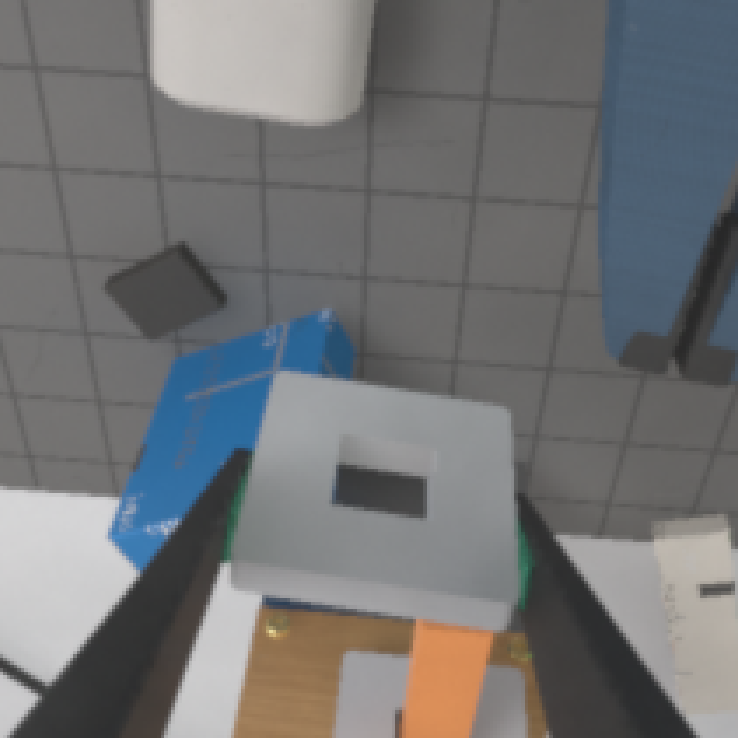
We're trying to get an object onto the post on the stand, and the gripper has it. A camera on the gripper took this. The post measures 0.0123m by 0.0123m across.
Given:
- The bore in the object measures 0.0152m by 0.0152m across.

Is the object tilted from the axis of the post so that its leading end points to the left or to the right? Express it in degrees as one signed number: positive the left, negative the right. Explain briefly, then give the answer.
Leading end at [378, 504]
10 mm back along its center line: [388, 460]
If it were straight, that would be at [382, 460]
The difference has a component of 5.7 px to the right
At about 6.62 px/mm, that's 5.7 / 6.62 = 0.9 mm
Its back end leans asin(0.9 / 10) = 5° that way, so its leading end points to the left
So: 5

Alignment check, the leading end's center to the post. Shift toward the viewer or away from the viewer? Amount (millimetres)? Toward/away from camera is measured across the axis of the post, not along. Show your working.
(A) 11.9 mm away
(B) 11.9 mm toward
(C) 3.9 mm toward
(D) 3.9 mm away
Leading end at [378, 504], post at [457, 601]
Gap along the axis ≈ 26.2 mm
Pushed straight on, it lands at [369, 606]
Its miss has a component of 18.4 px toward the viewer
Scale that way ≈ 4.75 px/mm
Offset = 18.4 / 4.75 = 3.9 mm
So: D

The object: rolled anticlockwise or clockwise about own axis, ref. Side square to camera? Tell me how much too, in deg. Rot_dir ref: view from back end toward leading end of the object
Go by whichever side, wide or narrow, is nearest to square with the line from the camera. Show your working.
Across its leading end, its midline runs from [251, 484] to [504, 525]
Square to the camera, that would run from [254, 476] to [504, 534]
So it's rolled about 5° anticlockwise
So: anticlockwise, 5 degrees

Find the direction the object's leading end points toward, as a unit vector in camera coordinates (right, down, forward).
[-0.15, 0.77, 0.62]
